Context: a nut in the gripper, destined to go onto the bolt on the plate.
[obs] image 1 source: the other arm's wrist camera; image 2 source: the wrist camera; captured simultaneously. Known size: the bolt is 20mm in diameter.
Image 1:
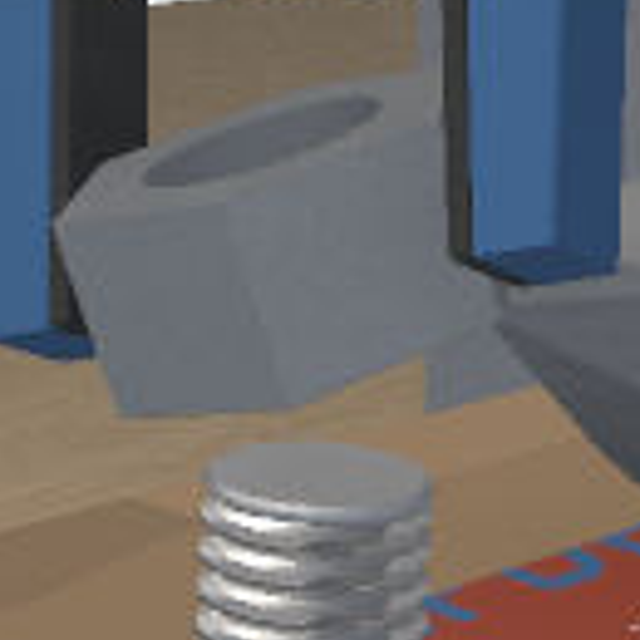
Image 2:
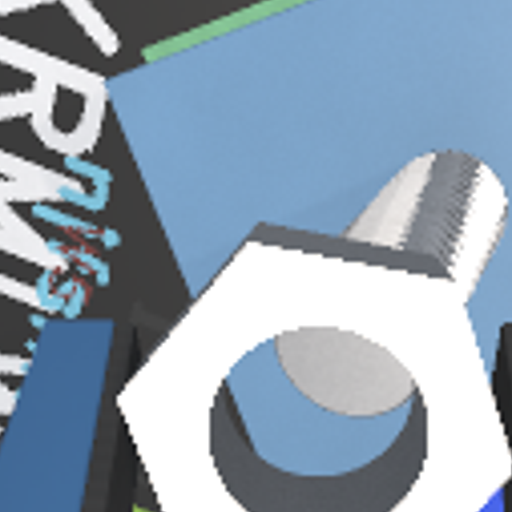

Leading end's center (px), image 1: (325, 335)
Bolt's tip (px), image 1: (319, 472)
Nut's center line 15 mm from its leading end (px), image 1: (269, 164)
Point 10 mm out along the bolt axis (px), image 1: (325, 356)
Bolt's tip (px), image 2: (349, 345)
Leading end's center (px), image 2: (318, 386)
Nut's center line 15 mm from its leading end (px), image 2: (318, 428)
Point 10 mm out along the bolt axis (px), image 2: (323, 380)
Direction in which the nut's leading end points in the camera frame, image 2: [0.00, -0.28, 0.96]
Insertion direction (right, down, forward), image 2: [0.30, -0.43, 0.85]
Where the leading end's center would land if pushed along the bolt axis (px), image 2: (349, 344)
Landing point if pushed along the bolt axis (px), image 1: (318, 473)
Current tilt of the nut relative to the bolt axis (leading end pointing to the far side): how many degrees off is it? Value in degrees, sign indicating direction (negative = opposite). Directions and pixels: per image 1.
+1
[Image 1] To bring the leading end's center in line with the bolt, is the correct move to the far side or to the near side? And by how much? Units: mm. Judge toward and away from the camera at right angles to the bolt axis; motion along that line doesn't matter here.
Far side, 0.1 mm
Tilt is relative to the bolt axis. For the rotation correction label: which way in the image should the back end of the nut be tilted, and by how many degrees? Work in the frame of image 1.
Right, 21°
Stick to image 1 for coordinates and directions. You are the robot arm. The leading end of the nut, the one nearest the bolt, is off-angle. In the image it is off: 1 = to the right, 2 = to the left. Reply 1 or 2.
1
